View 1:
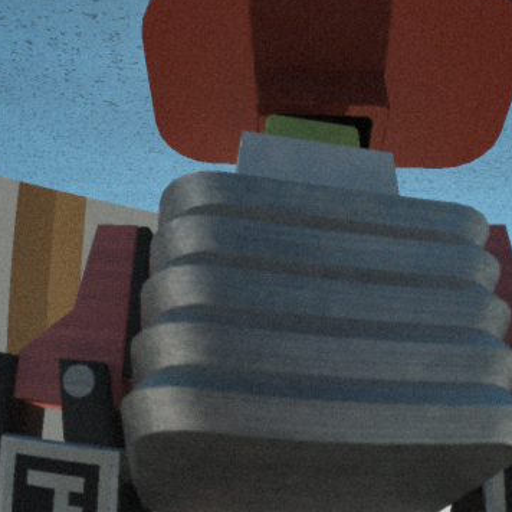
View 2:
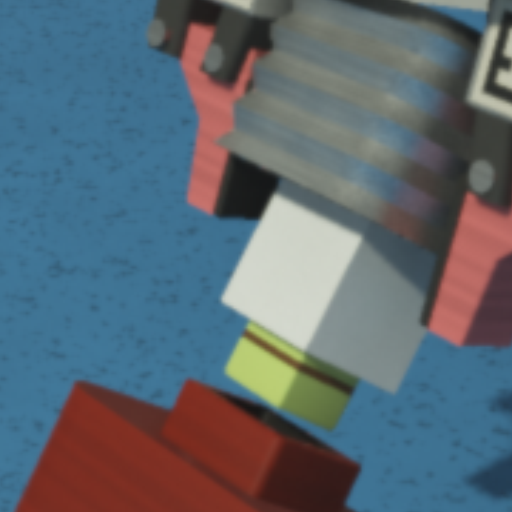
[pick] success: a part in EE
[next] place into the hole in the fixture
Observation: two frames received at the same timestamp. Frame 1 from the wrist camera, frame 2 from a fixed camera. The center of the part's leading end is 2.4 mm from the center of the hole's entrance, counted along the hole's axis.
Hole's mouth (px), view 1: (321, 142)
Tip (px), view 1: (306, 144)
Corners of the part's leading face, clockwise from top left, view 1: (269, 114), (355, 127), (340, 172), (259, 160)
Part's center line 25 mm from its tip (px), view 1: (308, 255)
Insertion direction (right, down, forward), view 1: [0.00, -0.69, 0.72]
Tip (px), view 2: (277, 402)
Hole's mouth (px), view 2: (273, 421)
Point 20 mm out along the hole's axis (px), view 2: (330, 301)
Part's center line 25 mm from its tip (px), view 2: (351, 256)
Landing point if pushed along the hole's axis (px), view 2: (270, 416)
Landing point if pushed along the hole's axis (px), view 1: (306, 135)
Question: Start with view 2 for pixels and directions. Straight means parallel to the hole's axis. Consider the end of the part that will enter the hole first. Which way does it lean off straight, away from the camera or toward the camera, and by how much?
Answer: Toward the camera, 2°
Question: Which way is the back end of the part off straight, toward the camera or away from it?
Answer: Away from the camera, by 2°.
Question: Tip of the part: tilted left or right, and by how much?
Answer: Left by 2°
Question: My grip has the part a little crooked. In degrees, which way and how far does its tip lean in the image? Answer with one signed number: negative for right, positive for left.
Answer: 2°
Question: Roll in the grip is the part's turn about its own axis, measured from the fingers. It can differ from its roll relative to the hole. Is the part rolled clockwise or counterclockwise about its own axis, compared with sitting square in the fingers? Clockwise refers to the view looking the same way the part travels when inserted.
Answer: Clockwise
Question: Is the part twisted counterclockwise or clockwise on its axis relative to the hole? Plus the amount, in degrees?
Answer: 9° clockwise
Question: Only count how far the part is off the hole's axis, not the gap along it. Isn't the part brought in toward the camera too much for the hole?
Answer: No
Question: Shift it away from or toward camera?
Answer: Toward
